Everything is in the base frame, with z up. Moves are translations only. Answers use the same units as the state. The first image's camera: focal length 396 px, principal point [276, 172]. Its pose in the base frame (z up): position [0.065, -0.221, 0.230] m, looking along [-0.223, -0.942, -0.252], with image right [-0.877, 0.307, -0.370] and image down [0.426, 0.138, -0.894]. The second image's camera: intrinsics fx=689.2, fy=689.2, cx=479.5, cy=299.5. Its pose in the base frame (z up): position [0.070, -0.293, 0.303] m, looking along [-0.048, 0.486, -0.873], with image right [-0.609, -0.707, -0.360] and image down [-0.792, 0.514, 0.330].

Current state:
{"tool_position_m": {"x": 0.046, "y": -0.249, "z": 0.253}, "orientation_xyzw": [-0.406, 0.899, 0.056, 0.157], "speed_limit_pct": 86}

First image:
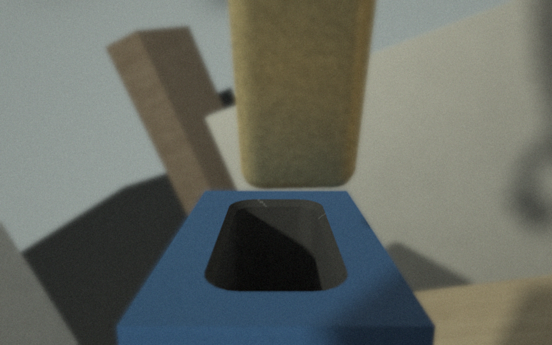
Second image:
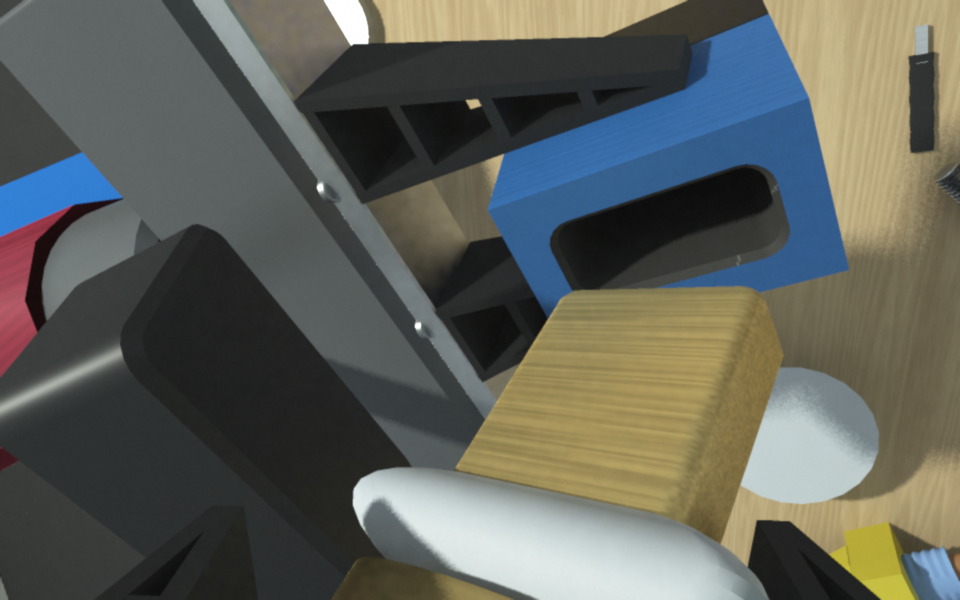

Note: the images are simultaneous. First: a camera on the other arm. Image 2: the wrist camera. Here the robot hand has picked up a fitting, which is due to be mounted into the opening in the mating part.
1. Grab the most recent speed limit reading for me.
86%
